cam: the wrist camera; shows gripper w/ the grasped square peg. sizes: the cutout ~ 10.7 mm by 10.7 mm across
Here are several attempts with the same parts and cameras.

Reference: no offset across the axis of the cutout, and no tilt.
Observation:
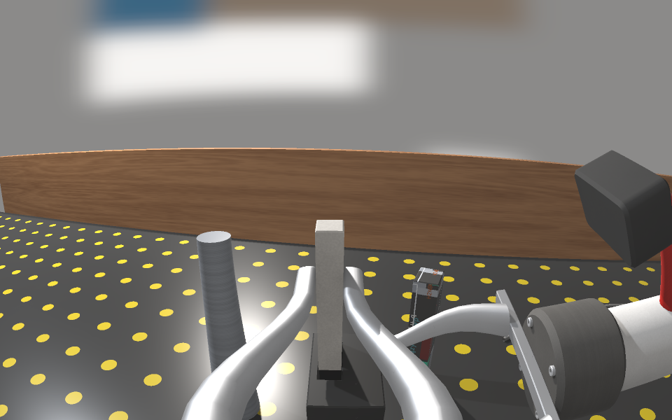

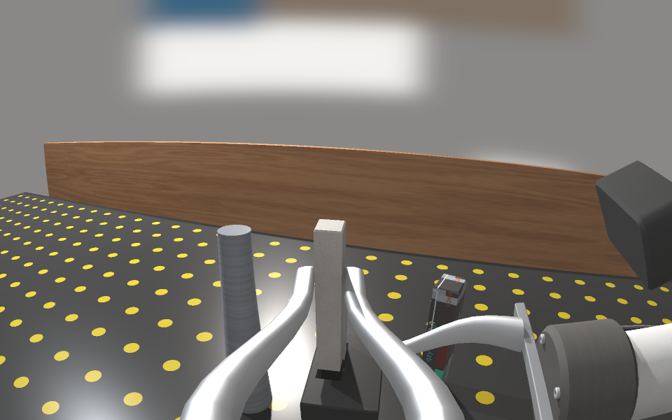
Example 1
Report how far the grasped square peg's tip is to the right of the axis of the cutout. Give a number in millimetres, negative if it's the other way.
0.0
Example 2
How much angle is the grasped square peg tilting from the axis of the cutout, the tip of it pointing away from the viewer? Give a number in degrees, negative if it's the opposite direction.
0
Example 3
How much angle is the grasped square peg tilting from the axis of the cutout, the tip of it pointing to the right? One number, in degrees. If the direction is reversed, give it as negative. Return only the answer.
0
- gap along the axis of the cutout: 4.8 mm

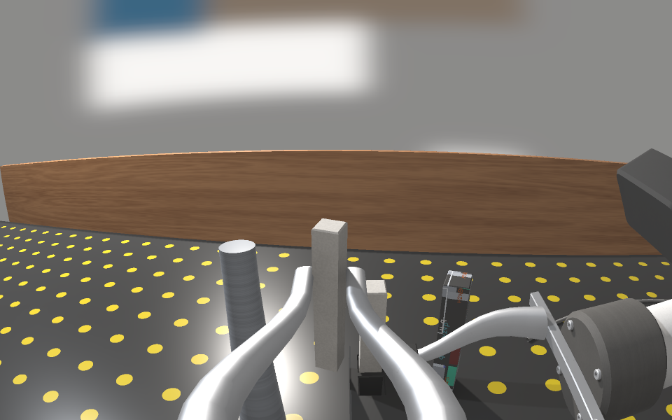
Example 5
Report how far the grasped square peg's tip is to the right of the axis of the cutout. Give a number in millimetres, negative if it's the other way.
-18.4
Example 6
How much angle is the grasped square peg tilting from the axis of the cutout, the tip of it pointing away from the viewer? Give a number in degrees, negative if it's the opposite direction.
0
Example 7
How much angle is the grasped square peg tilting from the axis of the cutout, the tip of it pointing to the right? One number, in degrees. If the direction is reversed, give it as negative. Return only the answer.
-2
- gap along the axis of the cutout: 3.9 mm

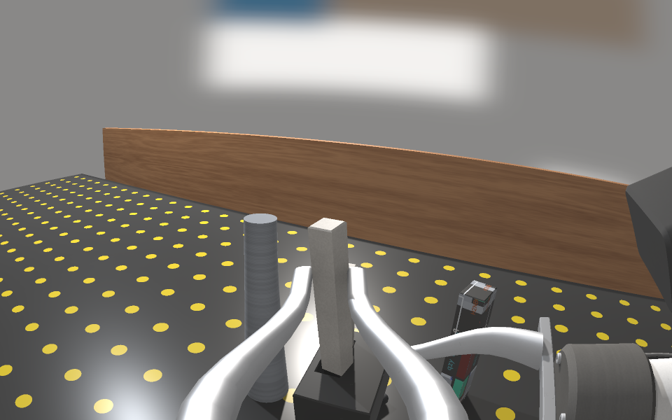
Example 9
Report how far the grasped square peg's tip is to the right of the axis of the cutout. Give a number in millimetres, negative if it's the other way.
3.0
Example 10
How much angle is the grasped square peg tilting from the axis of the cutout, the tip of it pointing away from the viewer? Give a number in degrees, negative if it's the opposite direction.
-3
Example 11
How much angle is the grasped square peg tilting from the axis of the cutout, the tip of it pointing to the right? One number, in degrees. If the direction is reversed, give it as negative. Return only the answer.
4
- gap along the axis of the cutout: 0.5 mm

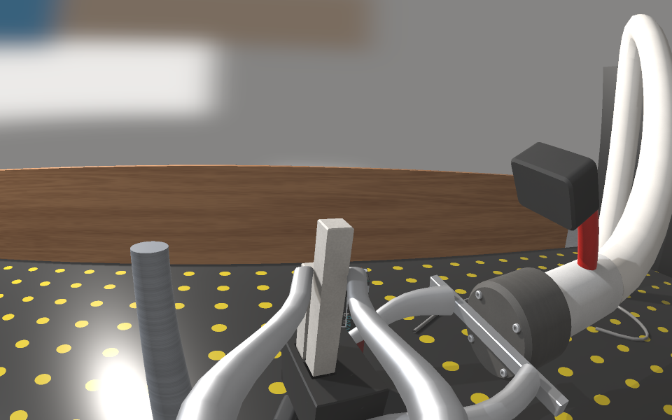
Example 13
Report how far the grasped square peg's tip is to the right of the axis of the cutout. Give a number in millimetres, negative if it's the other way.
-0.1
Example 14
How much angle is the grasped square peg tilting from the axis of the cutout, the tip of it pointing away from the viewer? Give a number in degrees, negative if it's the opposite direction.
0
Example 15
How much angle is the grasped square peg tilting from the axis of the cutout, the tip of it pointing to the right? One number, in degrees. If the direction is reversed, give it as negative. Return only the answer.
0
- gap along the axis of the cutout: 0.2 mm

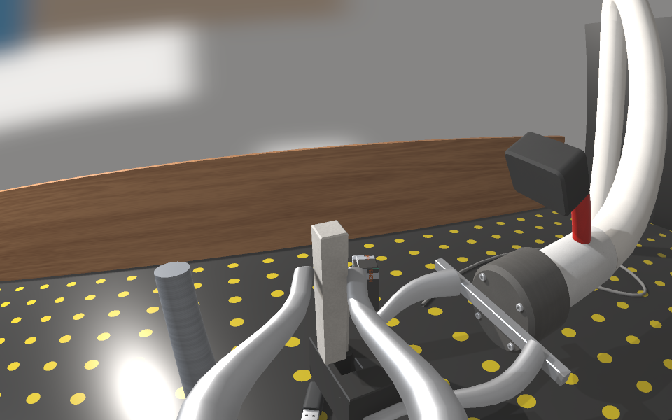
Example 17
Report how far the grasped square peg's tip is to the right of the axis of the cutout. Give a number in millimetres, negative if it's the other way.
-7.4
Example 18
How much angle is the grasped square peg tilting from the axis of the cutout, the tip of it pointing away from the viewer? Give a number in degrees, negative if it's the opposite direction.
6
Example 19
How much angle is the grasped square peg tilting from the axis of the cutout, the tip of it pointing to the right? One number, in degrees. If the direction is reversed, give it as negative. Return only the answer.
1
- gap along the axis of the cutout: 11.8 mm

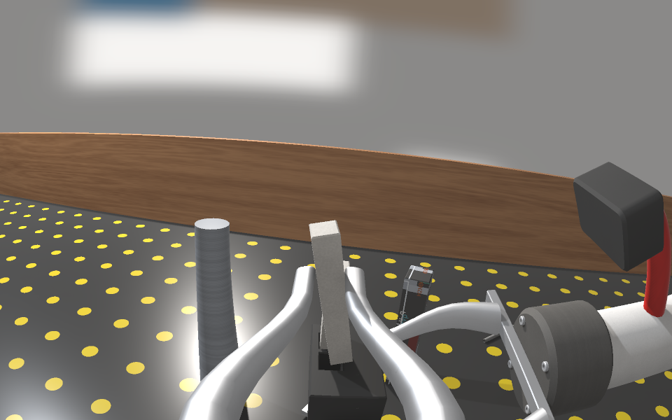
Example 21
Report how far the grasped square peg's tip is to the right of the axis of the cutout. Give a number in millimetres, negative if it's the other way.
3.8
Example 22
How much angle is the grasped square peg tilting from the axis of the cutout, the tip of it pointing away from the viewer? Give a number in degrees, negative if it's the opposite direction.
6
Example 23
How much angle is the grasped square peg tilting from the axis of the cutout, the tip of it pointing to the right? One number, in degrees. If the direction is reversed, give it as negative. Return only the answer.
10
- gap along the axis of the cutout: 3.4 mm

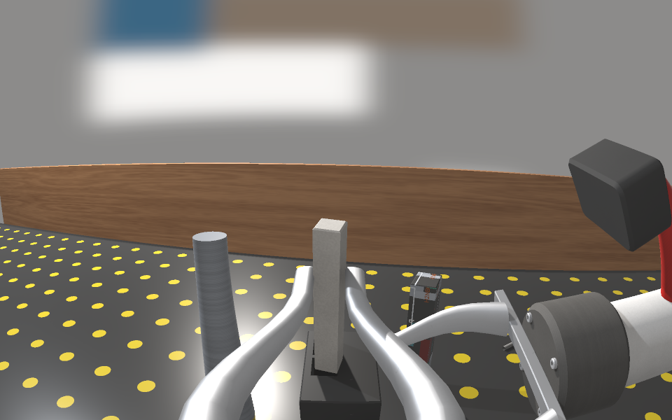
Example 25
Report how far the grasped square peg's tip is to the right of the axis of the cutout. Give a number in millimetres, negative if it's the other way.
1.9
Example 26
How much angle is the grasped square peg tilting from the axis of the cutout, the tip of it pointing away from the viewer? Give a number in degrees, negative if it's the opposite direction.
2
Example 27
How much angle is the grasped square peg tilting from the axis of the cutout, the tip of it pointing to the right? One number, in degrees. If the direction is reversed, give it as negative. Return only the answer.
0
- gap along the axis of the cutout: 0.4 mm
